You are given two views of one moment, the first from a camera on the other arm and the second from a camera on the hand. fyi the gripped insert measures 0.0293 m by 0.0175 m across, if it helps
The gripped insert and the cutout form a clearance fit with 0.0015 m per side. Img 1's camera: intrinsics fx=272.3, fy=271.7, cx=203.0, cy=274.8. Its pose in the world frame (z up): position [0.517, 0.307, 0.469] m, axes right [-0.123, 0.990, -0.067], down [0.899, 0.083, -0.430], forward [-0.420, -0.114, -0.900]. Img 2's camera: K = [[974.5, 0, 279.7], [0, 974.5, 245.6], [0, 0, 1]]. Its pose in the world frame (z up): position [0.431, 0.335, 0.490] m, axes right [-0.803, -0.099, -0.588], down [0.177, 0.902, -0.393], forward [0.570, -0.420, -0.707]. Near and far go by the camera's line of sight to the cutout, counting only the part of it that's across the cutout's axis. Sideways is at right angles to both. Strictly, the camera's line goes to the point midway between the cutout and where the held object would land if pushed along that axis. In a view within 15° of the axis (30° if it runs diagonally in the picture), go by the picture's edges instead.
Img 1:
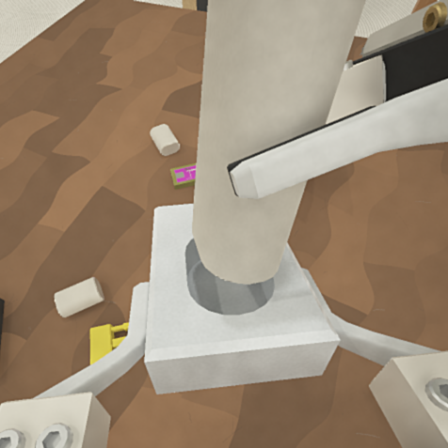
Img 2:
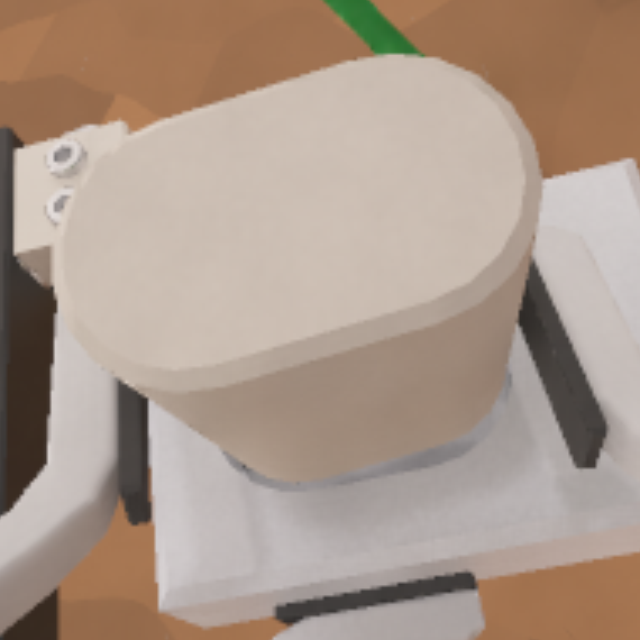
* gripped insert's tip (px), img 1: (231, 247)
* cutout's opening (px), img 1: (226, 264)
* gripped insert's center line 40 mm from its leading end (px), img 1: (271, 26)
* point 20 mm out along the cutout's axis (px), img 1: (227, 189)
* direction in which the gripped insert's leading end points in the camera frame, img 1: [-0.09, 0.78, 0.62]
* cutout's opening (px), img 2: (355, 383)
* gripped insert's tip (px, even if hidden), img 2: (357, 377)
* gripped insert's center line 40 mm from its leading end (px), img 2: (298, 235)
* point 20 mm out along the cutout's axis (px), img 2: (311, 305)
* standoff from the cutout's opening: 4.5 mm
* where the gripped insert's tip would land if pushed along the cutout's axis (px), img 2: (365, 392)
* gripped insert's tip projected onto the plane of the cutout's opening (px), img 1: (230, 261)

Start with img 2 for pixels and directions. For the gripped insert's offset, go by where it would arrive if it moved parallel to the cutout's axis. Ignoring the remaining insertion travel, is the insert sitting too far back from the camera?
No.

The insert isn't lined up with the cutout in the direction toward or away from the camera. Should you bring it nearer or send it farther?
Farther

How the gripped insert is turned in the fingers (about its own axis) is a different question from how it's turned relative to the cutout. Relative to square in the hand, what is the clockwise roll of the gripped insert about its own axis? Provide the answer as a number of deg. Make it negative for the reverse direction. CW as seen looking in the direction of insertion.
-7

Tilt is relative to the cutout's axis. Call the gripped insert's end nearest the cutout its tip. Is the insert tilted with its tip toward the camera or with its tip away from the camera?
It's tilted 9° with its tip away from the camera.

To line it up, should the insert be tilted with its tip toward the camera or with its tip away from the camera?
Tilt it 9° with its tip toward the camera.

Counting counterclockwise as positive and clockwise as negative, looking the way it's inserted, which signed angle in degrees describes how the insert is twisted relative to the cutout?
6°
